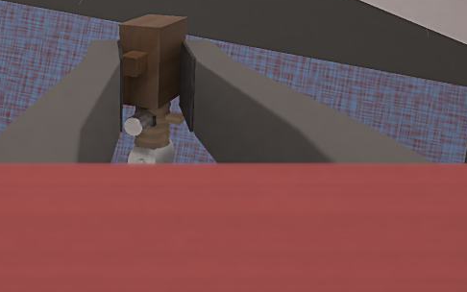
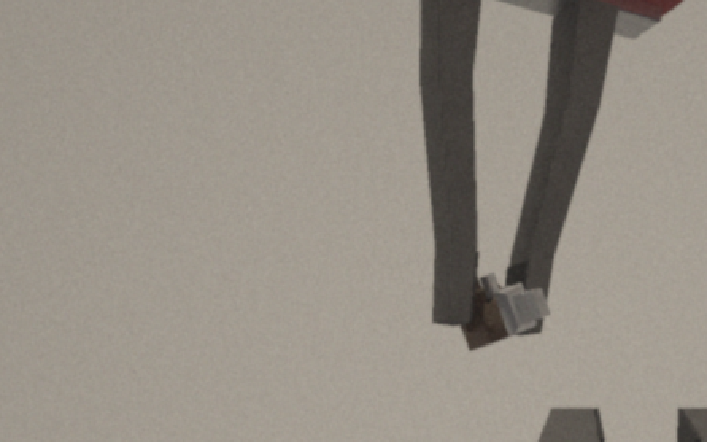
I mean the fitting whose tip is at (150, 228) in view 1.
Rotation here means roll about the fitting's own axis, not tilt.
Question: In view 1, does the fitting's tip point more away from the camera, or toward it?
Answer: Away
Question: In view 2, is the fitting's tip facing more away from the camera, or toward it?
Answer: Toward
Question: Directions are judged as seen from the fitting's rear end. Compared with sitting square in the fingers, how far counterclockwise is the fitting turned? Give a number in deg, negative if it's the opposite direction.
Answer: -27.7
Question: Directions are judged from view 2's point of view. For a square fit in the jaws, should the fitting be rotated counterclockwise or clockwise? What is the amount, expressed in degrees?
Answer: Clockwise, 27.7 degrees
